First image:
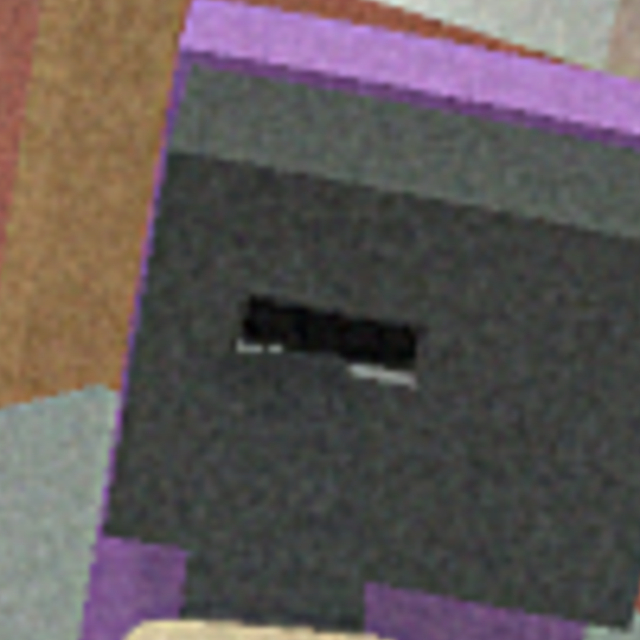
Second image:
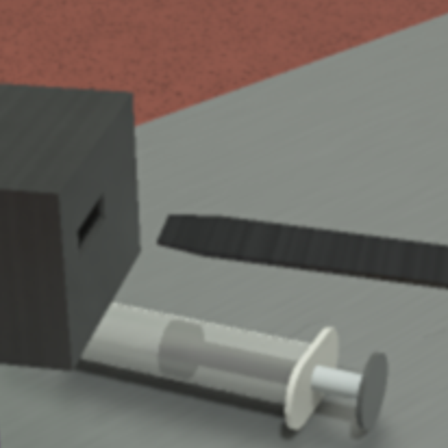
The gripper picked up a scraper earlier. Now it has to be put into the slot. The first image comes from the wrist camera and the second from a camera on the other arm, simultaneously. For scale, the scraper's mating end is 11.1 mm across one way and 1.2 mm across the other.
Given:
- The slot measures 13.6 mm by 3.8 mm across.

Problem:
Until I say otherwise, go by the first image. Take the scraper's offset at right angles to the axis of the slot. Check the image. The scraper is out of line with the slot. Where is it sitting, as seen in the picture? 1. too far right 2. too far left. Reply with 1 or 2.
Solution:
2
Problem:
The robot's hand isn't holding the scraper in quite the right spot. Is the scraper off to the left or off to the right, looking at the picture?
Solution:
It's off to the left.
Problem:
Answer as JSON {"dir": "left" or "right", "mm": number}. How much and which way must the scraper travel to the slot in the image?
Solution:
{"dir": "right", "mm": 3.1}
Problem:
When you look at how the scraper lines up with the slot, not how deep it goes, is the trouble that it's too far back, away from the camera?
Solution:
No
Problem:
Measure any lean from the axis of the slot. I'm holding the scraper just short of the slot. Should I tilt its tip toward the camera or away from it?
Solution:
Away from the camera.
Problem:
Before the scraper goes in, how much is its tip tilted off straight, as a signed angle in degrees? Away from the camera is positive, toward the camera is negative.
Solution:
-4°
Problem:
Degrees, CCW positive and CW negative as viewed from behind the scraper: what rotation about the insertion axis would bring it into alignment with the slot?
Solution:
-5°
